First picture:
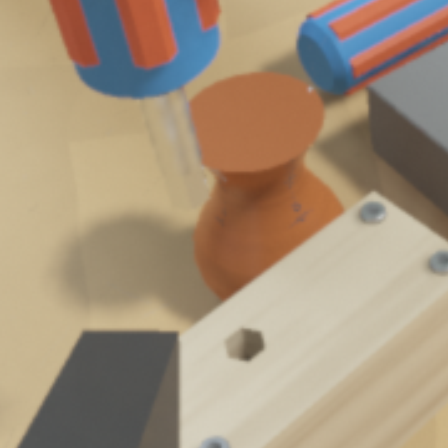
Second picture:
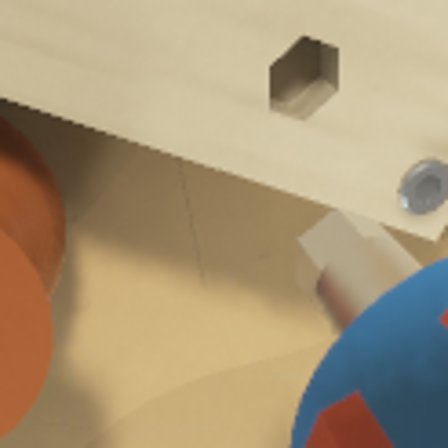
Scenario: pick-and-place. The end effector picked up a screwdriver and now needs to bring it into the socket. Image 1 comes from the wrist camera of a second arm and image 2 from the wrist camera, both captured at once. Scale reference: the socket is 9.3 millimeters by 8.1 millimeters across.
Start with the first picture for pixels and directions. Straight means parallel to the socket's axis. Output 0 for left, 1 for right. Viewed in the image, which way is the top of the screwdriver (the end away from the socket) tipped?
0
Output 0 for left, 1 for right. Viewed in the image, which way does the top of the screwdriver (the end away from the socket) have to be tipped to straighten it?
1
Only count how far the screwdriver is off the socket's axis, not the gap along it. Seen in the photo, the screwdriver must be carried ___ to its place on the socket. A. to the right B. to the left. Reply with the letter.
A
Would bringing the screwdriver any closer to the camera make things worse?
No
